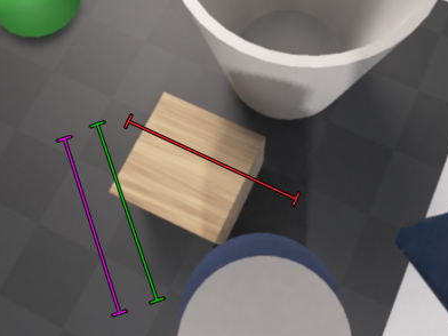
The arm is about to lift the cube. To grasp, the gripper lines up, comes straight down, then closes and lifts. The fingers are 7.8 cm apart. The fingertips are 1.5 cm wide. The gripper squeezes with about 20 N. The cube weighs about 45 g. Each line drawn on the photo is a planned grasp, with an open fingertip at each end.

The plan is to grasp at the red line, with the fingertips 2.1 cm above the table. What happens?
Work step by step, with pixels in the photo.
Open fingertips: (128, 121) and (296, 199)
Way in: clear.
The fingers overlap it by 2.1 cm from their tips.
Width at the pads: 4.1 cm
Once gripped, the pads press on it head-on.
Weight: about 45 g
Center of mass: (196, 175), 0.9 cm horizontally from the middle of where it's gripped
The pads can hold that.
Answer: It's held firmly, and lifts cleanly.
